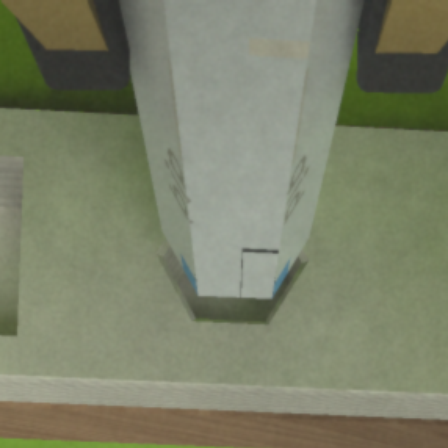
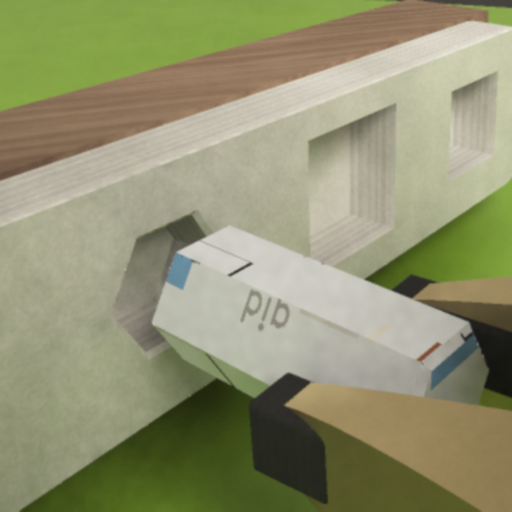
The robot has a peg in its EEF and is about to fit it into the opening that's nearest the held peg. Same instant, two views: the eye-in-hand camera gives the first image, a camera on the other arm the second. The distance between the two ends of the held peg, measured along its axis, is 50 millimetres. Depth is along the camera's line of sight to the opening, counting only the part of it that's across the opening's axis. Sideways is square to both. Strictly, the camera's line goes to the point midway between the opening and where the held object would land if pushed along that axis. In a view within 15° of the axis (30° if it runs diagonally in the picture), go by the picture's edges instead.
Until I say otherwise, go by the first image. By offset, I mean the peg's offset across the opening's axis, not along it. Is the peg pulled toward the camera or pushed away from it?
pulled
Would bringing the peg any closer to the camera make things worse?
Yes
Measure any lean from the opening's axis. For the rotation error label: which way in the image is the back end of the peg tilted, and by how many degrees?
Right, 2°
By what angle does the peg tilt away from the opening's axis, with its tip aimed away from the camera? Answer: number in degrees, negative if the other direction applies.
-1
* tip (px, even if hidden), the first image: [236, 239]
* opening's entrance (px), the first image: [232, 256]
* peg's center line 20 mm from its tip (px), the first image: [237, 135]
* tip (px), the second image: [202, 289]
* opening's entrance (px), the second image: [172, 284]
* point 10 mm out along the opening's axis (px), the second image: [213, 301]
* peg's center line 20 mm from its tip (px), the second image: [288, 330]
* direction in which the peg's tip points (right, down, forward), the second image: [-0.80, -0.21, 0.55]
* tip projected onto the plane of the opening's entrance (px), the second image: [168, 275]
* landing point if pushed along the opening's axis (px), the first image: [236, 268]
